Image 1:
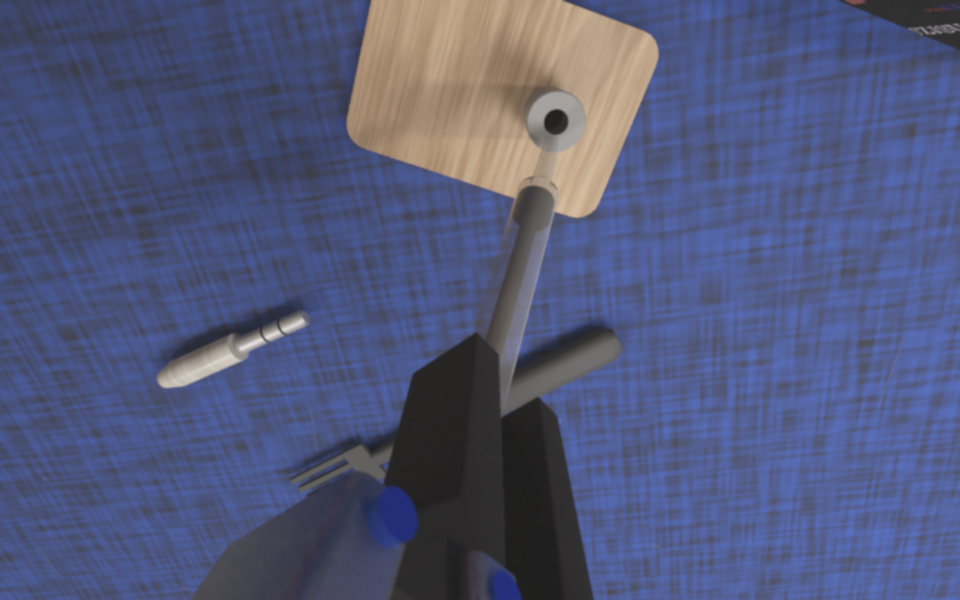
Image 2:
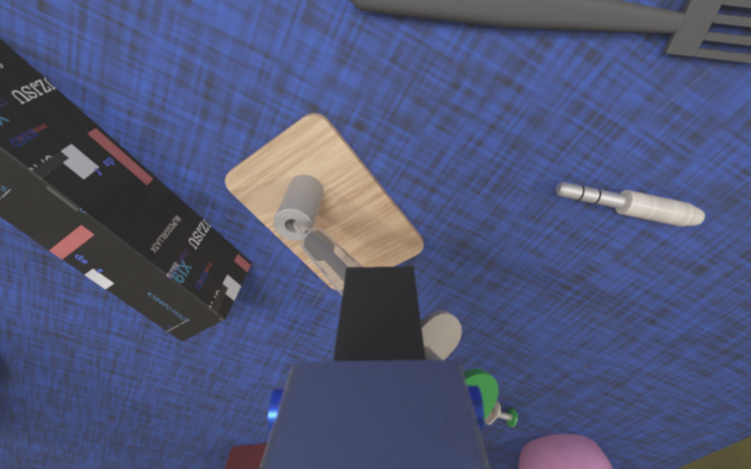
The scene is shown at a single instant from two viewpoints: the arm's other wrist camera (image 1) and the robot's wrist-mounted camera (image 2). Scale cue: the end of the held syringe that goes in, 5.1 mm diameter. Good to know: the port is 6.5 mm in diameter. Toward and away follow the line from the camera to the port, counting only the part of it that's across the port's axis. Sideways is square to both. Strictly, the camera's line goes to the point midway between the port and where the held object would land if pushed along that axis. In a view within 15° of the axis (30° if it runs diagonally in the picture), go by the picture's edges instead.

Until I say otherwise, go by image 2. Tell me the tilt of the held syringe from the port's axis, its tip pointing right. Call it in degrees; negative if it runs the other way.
-20.0
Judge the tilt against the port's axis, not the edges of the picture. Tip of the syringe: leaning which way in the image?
Left
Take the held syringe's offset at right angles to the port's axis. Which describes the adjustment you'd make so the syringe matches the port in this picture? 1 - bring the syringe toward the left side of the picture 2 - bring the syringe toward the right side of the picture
1
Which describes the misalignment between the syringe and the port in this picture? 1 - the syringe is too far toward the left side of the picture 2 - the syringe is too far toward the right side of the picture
2
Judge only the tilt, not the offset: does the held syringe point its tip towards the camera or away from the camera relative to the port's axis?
away
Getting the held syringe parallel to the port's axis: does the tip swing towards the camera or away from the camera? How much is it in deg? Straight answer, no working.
27.5° towards
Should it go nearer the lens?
No
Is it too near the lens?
Yes
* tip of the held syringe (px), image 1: [553, 141]
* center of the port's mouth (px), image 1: [556, 122]
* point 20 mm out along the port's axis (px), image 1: [564, 130]
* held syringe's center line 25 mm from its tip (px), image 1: [533, 208]
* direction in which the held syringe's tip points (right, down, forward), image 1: [0.25, -0.79, 0.56]
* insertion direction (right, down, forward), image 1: [0.03, -0.40, 0.92]
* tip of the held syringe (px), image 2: [298, 224]
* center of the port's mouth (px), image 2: [292, 225]
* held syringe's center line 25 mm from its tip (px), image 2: [318, 245]
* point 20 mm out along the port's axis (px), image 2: [280, 258]
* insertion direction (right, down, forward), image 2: [0.05, -0.60, 0.80]
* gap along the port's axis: 3.0 mm
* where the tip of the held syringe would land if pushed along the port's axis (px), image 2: [300, 219]
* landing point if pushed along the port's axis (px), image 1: [552, 139]
